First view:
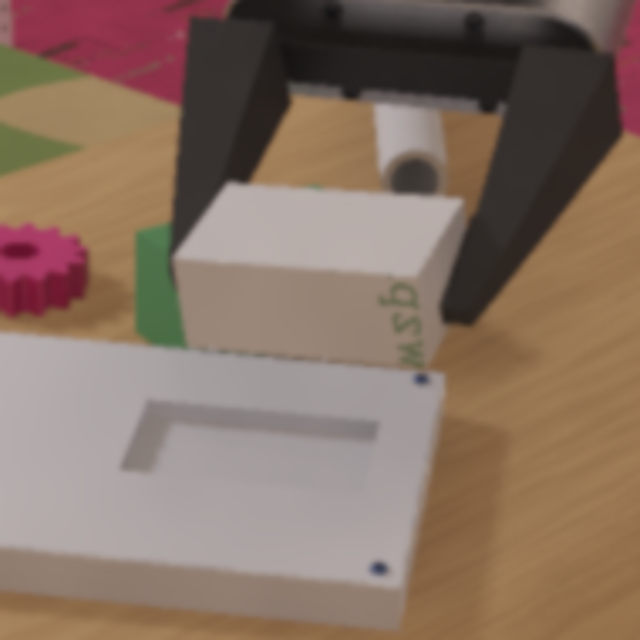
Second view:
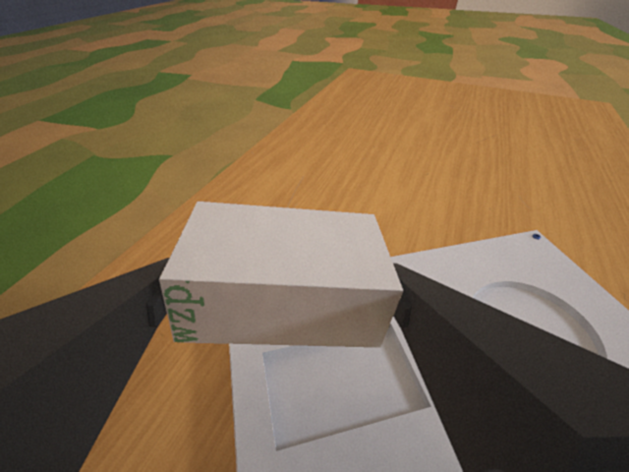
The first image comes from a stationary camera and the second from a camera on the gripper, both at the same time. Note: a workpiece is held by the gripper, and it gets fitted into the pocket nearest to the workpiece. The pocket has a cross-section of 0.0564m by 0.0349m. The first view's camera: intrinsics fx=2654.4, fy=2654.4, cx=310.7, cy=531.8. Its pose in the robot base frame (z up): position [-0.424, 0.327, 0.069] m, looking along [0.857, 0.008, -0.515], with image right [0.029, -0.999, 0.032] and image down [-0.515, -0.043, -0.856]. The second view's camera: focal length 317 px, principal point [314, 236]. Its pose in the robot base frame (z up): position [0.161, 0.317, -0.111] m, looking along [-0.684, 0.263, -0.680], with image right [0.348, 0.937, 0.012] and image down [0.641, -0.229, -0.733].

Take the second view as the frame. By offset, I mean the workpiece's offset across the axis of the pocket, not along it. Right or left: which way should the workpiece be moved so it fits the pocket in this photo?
right

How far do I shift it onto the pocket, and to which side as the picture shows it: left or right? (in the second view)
21.1 mm to the right
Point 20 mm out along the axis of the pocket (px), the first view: [253, 369]
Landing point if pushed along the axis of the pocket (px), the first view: [323, 478]
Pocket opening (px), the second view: [341, 378]
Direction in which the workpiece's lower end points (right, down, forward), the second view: [-0.12, 0.80, 0.58]
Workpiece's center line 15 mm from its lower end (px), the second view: [285, 261]

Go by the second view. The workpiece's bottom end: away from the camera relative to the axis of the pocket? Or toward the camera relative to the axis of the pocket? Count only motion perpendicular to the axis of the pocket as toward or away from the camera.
Away

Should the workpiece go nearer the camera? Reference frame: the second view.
Yes
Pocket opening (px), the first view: [251, 445]
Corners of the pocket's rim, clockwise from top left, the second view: [262, 352], [391, 323], [431, 406], [275, 451]

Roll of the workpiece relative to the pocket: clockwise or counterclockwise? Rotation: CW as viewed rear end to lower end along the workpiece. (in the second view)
Clockwise
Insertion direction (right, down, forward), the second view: [-0.01, 0.73, 0.68]
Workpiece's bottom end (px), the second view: [282, 298]
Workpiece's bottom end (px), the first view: [330, 318]

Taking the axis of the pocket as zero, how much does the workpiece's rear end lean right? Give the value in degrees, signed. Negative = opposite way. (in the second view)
+6

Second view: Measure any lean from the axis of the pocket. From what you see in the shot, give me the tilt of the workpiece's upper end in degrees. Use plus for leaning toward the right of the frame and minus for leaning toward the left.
6°
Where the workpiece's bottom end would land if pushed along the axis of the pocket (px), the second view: [288, 359]
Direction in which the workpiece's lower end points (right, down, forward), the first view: [0.11, 0.81, 0.57]
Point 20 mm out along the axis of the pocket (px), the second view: [346, 352]

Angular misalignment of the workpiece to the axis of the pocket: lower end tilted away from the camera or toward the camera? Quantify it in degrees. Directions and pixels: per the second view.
Toward, 7°

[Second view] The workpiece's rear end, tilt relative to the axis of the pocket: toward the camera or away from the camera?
Away
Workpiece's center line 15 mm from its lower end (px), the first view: [322, 259]
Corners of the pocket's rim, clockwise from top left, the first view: [147, 399], [380, 421], [362, 494], [118, 470]

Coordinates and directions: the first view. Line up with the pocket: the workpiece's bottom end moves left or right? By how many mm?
Left, 16.8 mm

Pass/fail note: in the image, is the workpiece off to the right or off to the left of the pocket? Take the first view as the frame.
Off to the right
